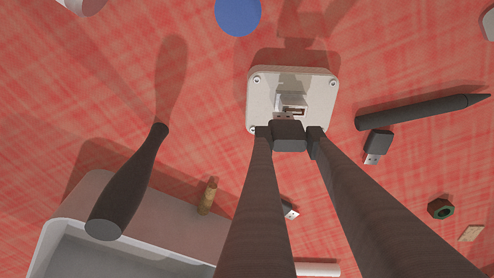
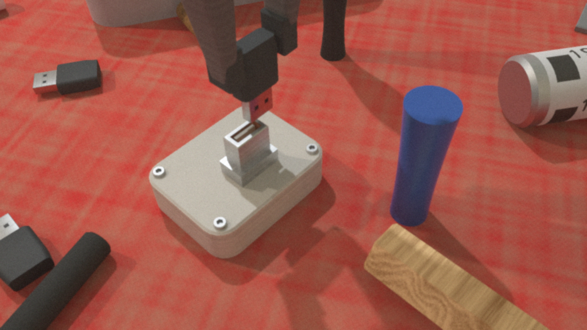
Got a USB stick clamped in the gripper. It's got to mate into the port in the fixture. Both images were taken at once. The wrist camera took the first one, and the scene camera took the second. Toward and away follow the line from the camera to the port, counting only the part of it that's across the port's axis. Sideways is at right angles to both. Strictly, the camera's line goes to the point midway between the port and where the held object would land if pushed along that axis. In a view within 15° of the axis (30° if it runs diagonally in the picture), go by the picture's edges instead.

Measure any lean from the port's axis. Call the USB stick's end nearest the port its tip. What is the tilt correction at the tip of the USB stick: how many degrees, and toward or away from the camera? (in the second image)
1.9° away from the camera
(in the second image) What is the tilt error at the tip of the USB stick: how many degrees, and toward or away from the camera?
1.9° toward the camera
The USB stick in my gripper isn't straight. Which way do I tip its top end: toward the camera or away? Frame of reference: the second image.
Toward the camera.
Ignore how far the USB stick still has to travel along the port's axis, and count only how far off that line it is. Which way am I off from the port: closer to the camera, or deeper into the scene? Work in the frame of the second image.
Deeper into the scene.
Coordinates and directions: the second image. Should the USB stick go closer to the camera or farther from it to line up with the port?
Closer
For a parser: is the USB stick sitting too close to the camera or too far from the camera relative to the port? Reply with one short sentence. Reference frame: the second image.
It is too far from the camera.
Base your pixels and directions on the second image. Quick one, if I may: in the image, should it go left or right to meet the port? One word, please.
left
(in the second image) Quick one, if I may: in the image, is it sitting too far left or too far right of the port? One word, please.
right
